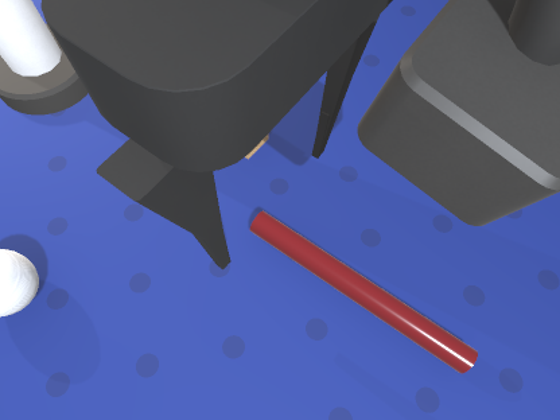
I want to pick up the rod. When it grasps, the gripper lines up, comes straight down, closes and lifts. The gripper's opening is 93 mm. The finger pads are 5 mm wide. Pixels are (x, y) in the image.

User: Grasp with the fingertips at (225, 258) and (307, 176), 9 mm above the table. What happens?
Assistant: It's held firmly, and lifts cleanly.
